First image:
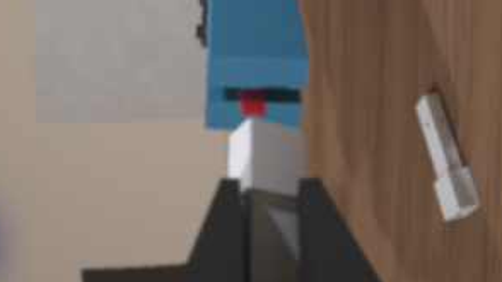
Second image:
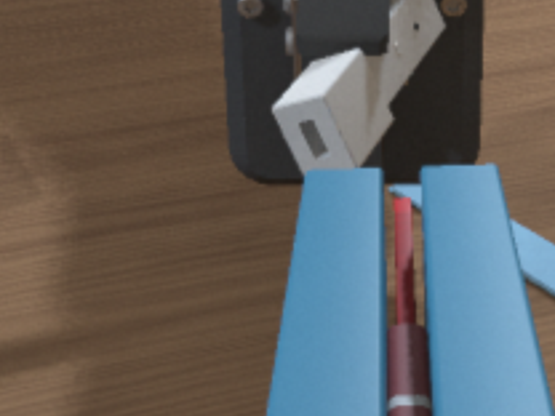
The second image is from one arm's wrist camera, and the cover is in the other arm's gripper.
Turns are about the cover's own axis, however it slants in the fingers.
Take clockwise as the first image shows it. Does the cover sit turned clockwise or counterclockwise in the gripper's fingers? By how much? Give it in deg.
Clockwise, 24.7 degrees
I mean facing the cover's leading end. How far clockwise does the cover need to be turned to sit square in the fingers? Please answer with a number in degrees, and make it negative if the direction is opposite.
+24.7
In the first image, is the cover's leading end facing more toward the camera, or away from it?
Away
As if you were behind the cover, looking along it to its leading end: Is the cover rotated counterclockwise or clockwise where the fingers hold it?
Clockwise
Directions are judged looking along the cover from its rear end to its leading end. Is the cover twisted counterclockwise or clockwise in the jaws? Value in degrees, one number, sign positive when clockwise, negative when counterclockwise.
+24.7
